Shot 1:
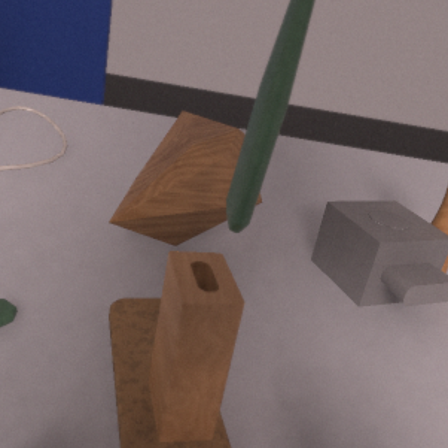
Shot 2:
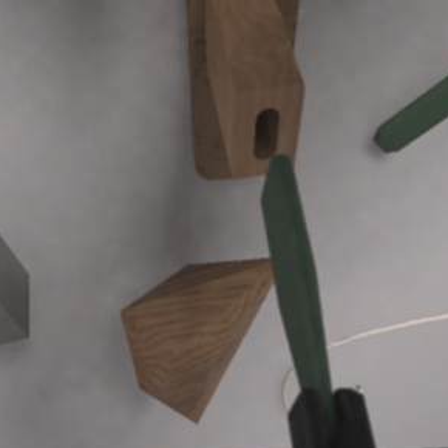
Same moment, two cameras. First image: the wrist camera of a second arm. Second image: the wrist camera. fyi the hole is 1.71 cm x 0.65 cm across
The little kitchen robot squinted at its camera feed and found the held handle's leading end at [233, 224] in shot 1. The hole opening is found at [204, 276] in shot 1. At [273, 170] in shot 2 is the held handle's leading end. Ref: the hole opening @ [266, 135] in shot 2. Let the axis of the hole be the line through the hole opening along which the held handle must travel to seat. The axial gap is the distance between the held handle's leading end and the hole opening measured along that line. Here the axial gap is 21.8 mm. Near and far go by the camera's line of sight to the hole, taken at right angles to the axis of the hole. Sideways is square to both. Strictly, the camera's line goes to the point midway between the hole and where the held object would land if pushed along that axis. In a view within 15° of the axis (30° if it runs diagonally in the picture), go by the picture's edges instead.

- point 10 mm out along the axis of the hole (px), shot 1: [210, 247]
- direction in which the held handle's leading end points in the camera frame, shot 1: [-0.24, 0.86, 0.44]
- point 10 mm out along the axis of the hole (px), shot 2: [273, 160]
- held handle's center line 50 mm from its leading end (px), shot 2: [306, 337]
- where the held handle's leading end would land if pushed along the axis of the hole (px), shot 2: [257, 112]
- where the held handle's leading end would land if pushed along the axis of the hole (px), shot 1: [219, 290]

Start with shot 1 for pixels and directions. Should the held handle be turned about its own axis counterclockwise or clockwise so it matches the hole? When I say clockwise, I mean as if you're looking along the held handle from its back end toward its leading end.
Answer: counterclockwise

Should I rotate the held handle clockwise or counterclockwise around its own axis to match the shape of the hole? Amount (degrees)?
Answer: counterclockwise, 8°

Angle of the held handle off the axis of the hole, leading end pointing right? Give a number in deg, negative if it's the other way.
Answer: -5

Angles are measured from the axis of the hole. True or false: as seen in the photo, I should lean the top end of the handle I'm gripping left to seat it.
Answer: True

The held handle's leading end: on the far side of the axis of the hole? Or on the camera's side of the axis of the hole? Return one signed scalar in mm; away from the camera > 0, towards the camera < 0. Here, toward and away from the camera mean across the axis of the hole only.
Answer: -6

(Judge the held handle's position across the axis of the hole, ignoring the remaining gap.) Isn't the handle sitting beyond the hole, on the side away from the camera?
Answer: No

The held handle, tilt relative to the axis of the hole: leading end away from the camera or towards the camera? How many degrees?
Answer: away, 1°
